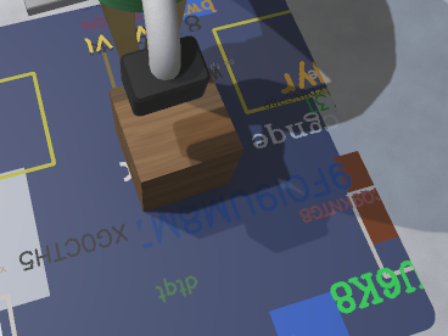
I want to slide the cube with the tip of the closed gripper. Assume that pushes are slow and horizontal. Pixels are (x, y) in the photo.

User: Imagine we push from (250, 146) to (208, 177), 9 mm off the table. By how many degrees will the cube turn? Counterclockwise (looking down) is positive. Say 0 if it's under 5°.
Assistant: -28
